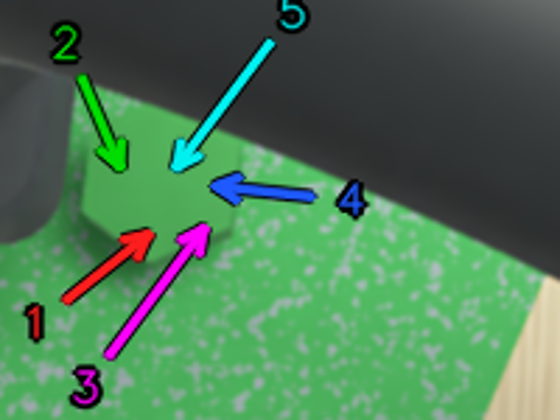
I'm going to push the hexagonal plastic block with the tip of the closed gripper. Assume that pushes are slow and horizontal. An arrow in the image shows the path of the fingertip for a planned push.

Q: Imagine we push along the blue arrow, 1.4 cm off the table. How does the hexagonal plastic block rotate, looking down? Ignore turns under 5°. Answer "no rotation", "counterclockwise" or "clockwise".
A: no rotation
